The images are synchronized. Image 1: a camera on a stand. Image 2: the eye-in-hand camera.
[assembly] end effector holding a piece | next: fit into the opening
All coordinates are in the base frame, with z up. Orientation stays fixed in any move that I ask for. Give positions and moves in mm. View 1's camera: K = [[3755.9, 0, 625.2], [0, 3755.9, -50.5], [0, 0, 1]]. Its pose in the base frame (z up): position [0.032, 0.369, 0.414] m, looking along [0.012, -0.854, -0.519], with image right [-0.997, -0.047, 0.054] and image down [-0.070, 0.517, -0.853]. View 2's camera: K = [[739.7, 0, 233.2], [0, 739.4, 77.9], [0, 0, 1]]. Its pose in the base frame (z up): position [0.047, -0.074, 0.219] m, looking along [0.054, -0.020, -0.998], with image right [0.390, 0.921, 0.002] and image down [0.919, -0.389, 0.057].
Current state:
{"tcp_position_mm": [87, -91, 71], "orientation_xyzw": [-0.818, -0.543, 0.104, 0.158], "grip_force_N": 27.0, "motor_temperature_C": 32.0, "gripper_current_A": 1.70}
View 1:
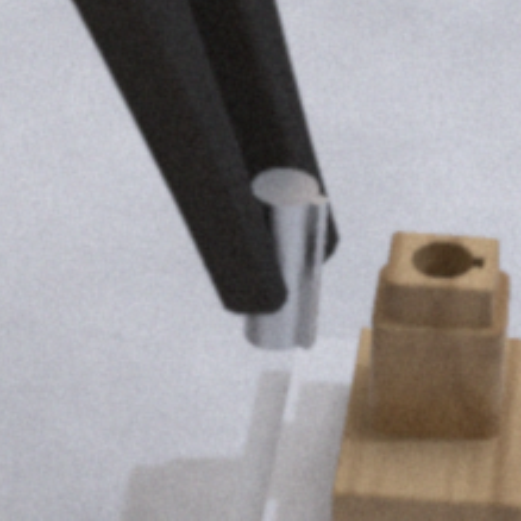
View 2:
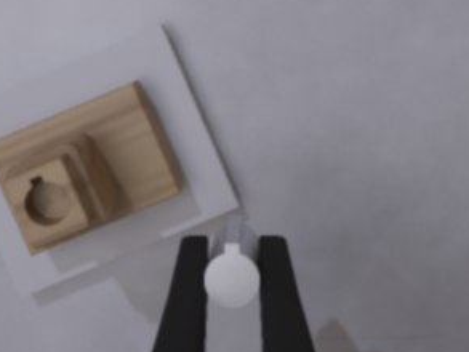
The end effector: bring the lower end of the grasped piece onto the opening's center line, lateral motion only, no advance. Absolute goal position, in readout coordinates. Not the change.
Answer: [64, -129, 71]
